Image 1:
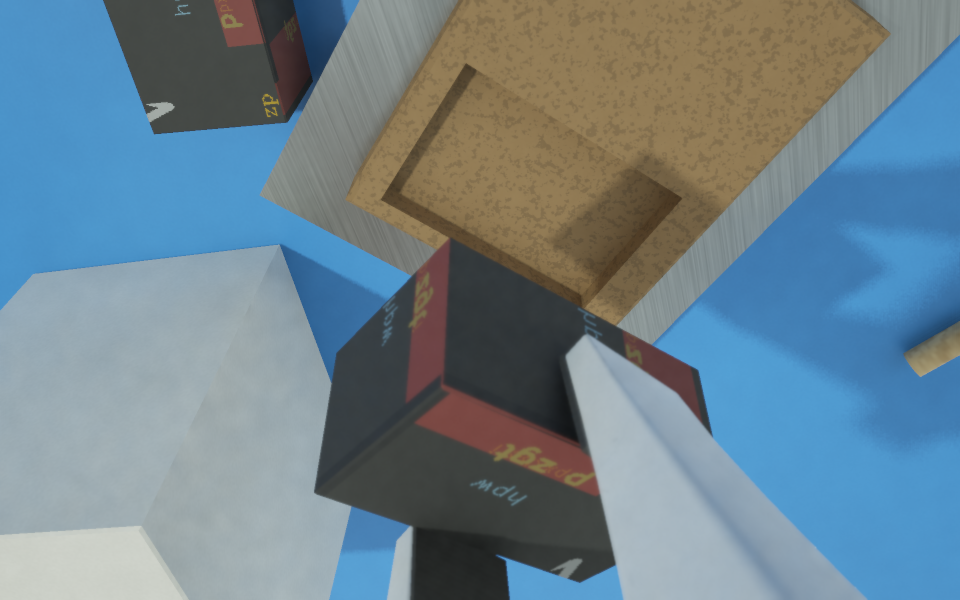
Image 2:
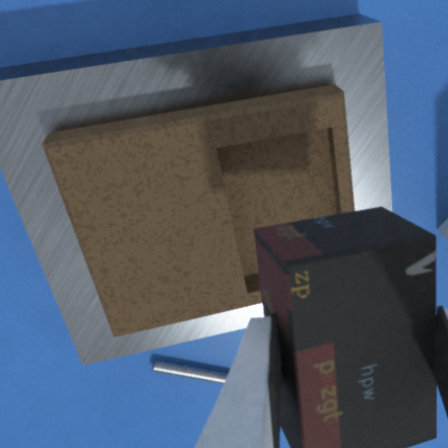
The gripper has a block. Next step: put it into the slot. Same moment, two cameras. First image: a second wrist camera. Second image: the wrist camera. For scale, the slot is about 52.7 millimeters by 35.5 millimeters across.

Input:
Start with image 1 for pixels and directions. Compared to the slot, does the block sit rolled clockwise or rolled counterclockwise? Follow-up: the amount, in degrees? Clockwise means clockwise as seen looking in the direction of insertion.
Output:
Clockwise, 5 degrees

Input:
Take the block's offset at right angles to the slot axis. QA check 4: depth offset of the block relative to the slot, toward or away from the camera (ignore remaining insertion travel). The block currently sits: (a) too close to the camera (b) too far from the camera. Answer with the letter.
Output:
a

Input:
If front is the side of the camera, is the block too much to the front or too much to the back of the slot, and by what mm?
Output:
Too much to the front, 0.6 mm.

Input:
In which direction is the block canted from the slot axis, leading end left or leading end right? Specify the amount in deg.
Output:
Left, 3 degrees

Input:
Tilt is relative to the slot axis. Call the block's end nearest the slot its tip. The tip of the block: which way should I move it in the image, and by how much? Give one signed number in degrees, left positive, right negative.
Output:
-3°

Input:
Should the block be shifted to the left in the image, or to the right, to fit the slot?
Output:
It should be shifted to the right.

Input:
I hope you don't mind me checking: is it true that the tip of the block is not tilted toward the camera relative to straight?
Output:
No

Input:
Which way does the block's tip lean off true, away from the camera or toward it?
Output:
Toward
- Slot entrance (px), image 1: (529,199)
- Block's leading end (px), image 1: (519,359)
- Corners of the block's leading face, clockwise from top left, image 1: (450,235), (698,368), (569,450), (336,351)
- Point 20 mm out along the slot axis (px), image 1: (528,250)
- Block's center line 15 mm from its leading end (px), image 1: (521,441)
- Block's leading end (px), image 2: (326,311)
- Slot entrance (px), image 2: (287,214)
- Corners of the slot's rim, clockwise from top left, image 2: (216,148), (332,127), (347,271), (247,293)
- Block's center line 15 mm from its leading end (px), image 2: (350,339)
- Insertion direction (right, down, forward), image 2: [-0.23, -0.44, 0.87]
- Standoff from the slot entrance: 53.0 mm
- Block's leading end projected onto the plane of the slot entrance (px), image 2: (287,218)
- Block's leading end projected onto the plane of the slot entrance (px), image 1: (525,196)

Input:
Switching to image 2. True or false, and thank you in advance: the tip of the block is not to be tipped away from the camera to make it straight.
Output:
True

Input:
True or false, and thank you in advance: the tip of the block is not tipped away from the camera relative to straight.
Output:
False
